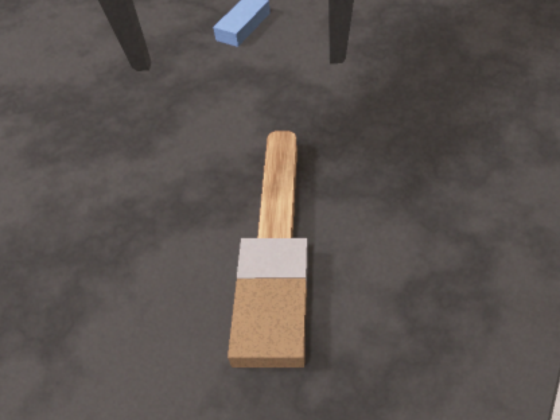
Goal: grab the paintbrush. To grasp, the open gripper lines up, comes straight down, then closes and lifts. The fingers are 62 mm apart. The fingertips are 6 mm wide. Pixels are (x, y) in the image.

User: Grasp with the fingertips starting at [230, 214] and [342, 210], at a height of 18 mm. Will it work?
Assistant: No.
